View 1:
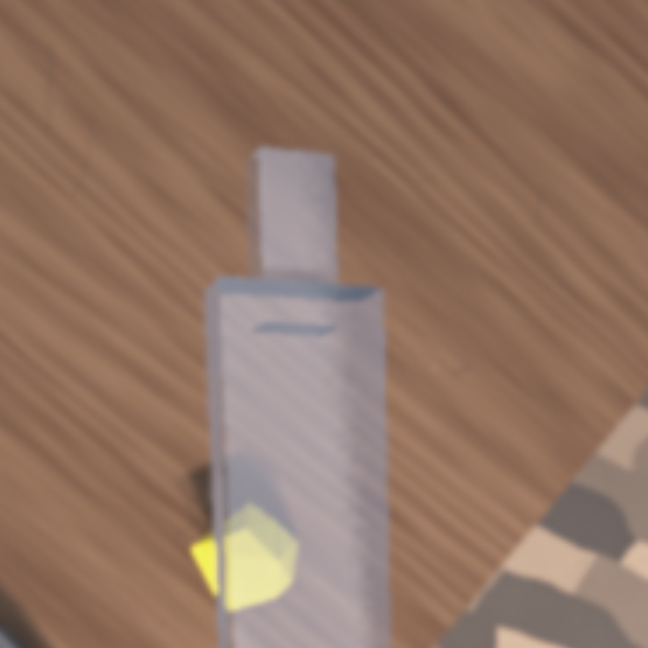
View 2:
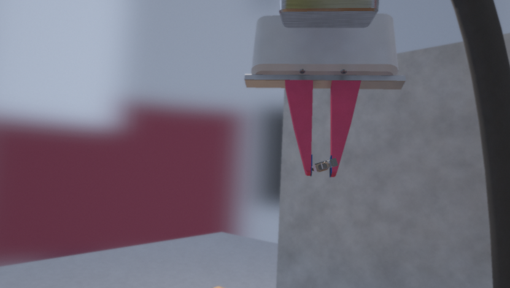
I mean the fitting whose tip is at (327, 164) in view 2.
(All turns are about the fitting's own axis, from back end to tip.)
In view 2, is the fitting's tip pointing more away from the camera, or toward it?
Toward
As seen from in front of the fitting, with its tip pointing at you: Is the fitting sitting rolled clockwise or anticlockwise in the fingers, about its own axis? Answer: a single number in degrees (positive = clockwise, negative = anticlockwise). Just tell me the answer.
-19
